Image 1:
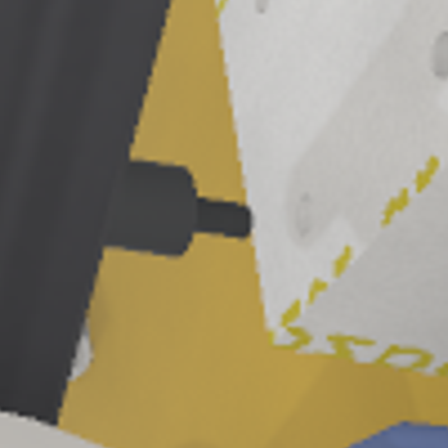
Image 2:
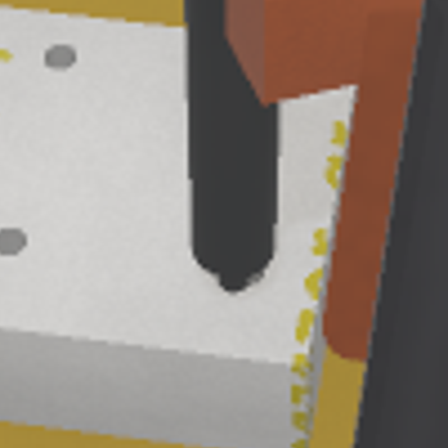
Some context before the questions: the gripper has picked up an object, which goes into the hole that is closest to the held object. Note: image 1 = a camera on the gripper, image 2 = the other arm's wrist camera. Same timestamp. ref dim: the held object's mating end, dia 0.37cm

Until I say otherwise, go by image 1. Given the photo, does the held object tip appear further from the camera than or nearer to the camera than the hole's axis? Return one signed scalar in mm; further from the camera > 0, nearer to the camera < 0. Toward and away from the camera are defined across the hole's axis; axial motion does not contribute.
4.1
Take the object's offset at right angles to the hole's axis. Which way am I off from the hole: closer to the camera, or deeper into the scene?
Deeper into the scene.
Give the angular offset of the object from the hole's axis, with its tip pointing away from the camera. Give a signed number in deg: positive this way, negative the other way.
2
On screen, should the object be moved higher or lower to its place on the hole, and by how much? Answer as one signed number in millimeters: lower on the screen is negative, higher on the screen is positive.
+1.7 mm
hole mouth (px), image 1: (304, 215)
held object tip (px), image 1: (245, 221)
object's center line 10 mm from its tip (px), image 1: (153, 207)
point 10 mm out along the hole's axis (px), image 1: (209, 198)
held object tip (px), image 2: (233, 280)
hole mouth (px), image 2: (247, 271)
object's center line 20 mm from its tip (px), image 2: (233, 176)
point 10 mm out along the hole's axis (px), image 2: (244, 223)
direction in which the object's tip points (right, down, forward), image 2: [-0.05, 0.53, 0.84]
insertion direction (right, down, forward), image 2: [-0.02, 0.52, 0.85]
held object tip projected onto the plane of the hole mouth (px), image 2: (234, 300)
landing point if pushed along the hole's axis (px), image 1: (285, 228)
